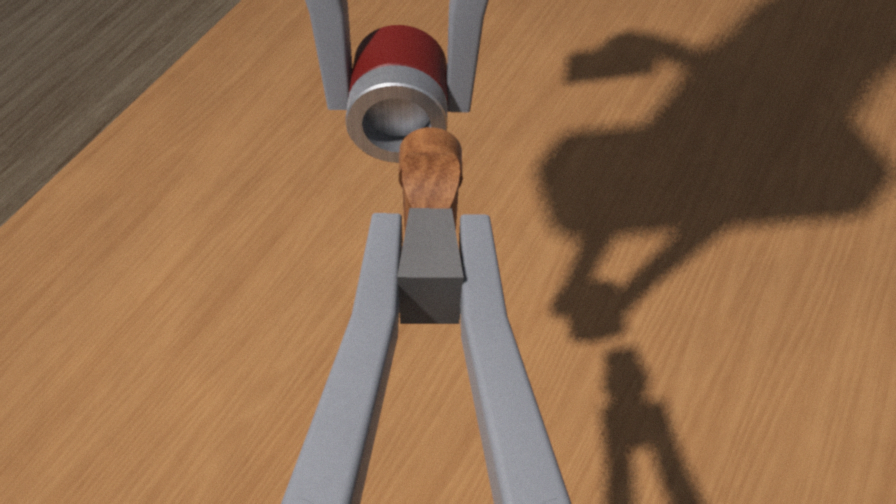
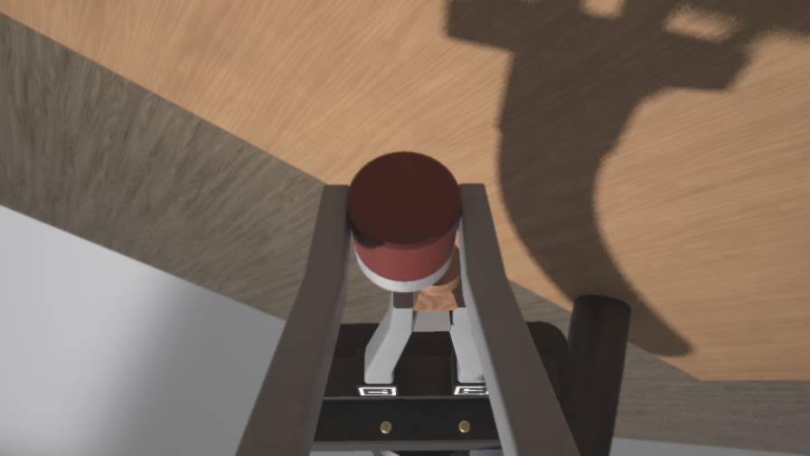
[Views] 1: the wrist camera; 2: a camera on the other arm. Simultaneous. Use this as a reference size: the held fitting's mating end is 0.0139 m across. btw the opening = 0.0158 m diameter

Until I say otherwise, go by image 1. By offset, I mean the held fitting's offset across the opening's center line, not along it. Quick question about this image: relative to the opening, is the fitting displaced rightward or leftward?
It's displaced rightward.

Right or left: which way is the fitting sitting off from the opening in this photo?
right

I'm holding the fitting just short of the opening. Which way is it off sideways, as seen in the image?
Right.

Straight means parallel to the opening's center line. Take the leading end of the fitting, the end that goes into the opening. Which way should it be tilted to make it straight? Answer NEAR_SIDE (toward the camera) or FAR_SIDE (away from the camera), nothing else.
FAR_SIDE

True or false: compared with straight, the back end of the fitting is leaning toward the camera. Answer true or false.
false

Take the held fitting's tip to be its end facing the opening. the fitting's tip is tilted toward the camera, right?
yes
